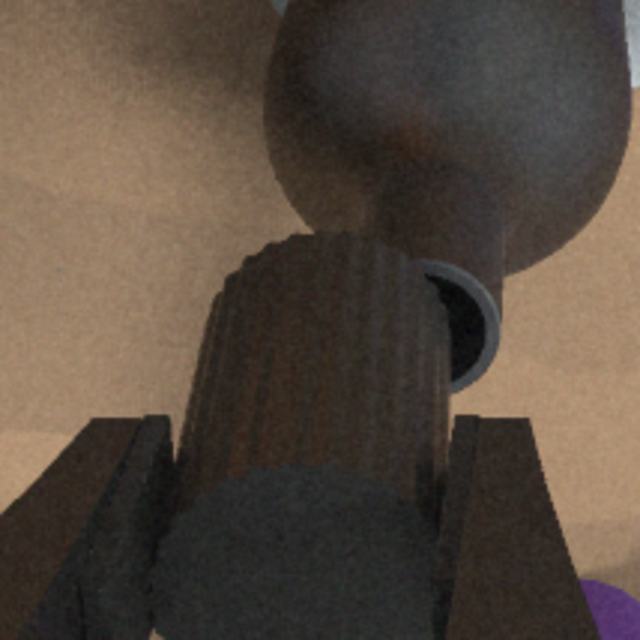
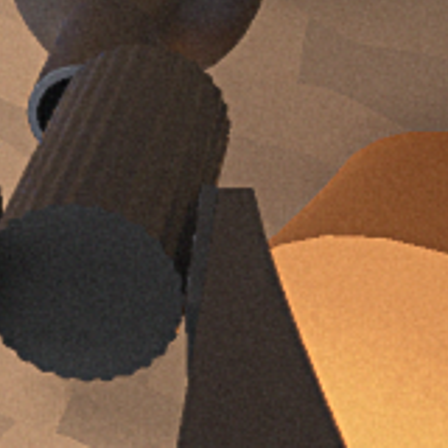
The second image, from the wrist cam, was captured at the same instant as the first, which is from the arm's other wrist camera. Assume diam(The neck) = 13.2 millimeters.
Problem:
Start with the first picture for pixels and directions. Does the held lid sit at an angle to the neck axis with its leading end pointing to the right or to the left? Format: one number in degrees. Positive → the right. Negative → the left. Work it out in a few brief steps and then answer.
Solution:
Leading end at (328,338)
30 mm back along its center line: (301,585)
If it were straight, that would be at (277,586)
The difference has a component of 23.9 px to the right
At about 15.03 px/mm, that's 23.9 / 15.03 = 1.6 mm
Its tail end leans asin(1.6 / 30) = 3° that way, so its leading end points to the left
Final answer: -3

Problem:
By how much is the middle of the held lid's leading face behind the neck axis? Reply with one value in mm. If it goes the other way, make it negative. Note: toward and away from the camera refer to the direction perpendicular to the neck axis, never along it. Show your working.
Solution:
The first picture: leading end at (328,338), neck at (421,332)
The second picture: leading end at (145,120), neck at (82,116)
Let g be the gap along the axis, d the offset away from the first picture's camera, and s the offset to the right in the first picture
s ≈ -7.5 mm
In the first picture it looks 1.3 mm out along the axis: 0.53 g + 0.85 d + 0.04 s = 1.3
In the second picture it looks -1.9 mm out along the axis: 0.55 g - 0.82 d + 0.15 s = -1.9
Solving: g = 0.7 mm, d = 1.4 mm
Final answer: 1.4

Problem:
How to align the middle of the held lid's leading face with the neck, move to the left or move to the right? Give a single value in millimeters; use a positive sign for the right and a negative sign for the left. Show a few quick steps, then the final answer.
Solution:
Leading end at (328,338), neck at (421,332)
Gap along the axis ≈ 0.7 mm
Pushed straight on, it lands at (329,334)
Its miss has a component of 90.5 px to the left
Scale that way ≈ 12.12 px/mm
Offset = 90.5 / 12.12 = 7.5 mm
Final answer: 7.5
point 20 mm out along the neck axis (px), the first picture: (402,483)
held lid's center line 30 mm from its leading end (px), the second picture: (81,290)
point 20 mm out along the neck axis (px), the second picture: (44,221)
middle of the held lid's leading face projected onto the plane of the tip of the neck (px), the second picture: (146,117)

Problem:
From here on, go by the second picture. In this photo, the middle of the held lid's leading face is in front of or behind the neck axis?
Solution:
in front

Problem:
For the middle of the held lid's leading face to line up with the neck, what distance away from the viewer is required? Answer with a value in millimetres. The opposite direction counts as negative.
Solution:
2.4
